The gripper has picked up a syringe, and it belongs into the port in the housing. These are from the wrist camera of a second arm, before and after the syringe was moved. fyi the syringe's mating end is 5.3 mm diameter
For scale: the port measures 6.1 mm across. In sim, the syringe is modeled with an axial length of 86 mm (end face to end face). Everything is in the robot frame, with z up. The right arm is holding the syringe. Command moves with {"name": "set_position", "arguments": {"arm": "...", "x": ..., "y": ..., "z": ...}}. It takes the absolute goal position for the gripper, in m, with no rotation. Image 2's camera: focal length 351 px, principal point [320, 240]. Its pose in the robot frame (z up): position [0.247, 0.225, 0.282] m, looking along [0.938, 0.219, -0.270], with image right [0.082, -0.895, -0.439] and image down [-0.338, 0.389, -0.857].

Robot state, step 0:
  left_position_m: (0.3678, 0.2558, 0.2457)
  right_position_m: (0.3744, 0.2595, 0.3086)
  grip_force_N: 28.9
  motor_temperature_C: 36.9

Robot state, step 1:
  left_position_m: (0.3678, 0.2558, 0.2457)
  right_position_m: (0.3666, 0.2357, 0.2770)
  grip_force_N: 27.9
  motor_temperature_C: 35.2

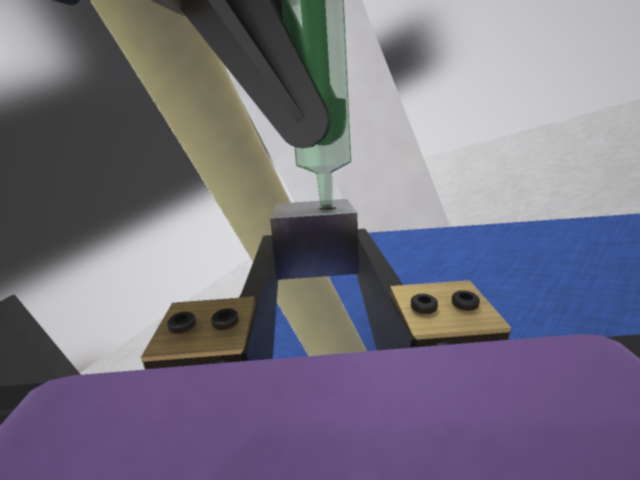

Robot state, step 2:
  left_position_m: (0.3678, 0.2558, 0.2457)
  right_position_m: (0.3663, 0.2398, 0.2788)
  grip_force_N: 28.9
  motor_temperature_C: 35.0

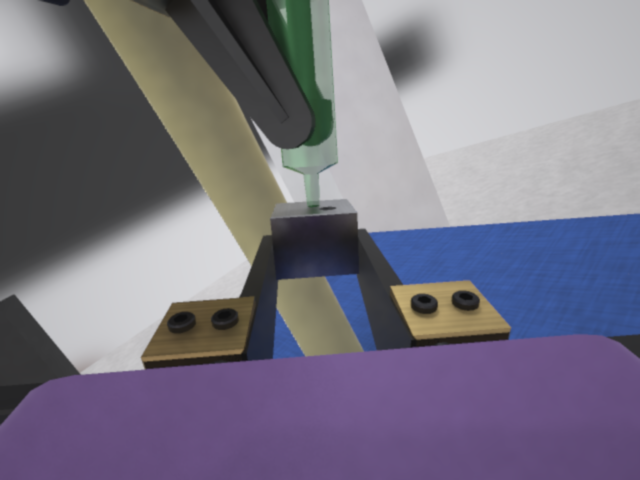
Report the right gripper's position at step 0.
(0.3744, 0.2595, 0.3086)
